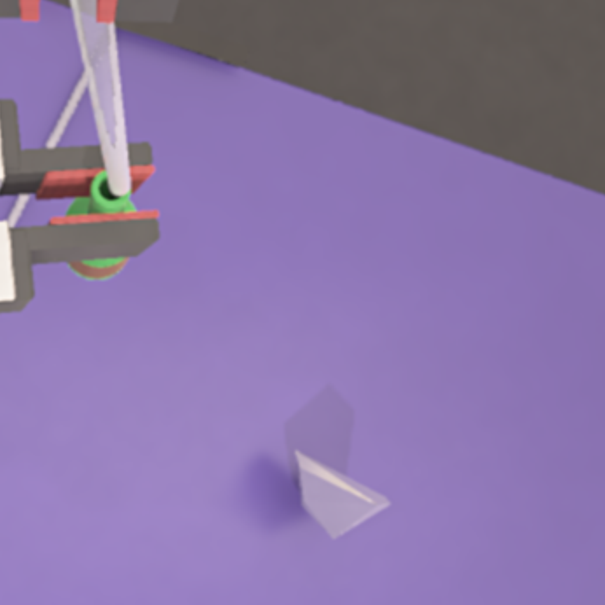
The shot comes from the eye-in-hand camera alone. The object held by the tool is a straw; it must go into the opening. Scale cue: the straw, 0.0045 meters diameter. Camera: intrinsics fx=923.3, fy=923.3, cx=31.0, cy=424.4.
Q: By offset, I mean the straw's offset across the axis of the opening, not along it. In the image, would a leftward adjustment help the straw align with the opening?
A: Yes
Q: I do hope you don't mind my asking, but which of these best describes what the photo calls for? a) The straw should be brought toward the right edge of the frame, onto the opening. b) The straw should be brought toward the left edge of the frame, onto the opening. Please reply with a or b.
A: b
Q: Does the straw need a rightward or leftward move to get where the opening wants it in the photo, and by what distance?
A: Leftward, 1.6 mm
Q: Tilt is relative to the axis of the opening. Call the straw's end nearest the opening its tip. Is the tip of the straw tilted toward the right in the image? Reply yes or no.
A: yes
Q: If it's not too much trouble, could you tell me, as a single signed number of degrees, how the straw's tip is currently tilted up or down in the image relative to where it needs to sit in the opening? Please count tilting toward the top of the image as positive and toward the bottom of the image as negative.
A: +1.6°
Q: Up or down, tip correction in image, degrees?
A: Down 1.6°
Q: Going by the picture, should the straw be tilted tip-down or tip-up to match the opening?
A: tip-down
